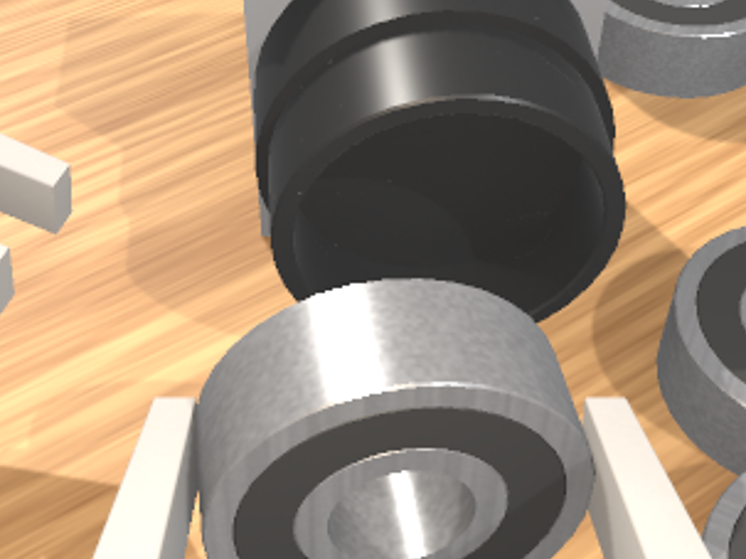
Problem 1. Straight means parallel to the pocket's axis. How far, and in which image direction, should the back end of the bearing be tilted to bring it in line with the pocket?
5° to the left

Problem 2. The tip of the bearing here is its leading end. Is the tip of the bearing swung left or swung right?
It's swung left.

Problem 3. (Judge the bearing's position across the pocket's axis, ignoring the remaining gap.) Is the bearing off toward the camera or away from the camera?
toward the camera

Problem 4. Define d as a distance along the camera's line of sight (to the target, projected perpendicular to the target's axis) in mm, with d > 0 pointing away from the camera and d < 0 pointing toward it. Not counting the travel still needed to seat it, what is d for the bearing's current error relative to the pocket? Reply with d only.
-6.7

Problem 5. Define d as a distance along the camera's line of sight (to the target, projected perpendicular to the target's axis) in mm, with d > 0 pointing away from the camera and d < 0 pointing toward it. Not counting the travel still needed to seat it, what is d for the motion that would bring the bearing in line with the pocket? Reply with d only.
6.7

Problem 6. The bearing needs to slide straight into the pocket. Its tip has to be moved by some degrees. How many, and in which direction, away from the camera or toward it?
3 degrees, toward the camera.

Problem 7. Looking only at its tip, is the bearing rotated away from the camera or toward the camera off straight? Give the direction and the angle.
Away from the camera, 3°

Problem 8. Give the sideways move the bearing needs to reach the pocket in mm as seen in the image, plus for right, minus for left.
+12.4 mm
